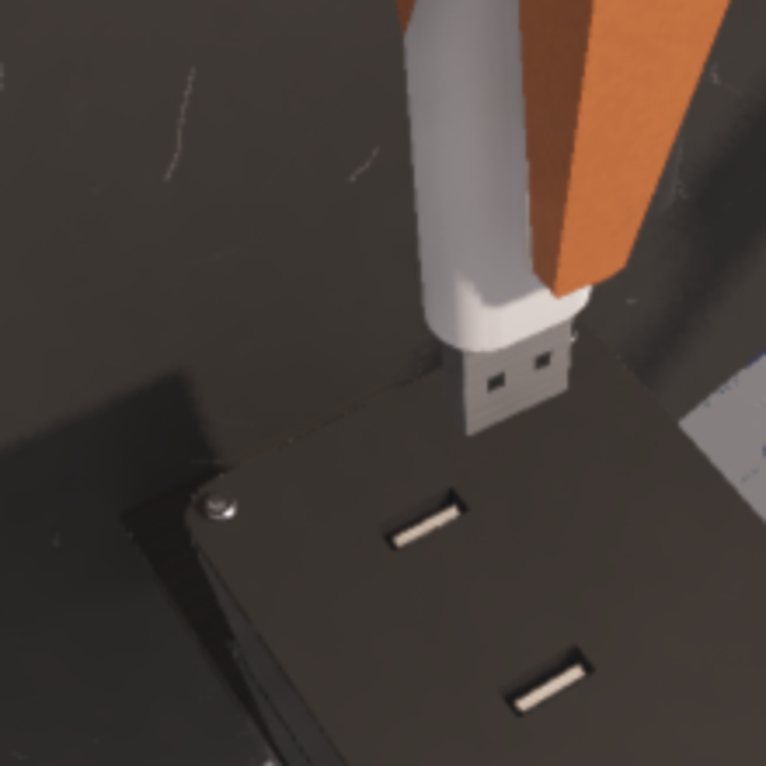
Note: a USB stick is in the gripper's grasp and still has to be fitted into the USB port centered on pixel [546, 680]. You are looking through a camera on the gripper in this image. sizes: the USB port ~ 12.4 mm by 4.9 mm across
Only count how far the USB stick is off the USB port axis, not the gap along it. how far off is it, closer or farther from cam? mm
farther, 12.2 mm
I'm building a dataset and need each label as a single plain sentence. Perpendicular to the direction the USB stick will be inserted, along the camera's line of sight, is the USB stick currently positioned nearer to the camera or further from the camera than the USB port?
It is positioned further from the camera.
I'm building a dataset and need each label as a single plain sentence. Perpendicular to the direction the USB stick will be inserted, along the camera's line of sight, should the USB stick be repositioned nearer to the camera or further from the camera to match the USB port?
It should be repositioned nearer to the camera.
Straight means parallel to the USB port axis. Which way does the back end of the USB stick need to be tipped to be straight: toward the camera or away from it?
The back end needs to be tipped toward the camera.
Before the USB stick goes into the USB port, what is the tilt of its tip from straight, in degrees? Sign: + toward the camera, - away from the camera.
+2°
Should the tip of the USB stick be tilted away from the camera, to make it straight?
Yes
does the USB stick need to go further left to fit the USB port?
no
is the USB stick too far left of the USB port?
yes
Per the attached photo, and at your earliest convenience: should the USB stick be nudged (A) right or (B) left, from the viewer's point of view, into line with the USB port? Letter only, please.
A
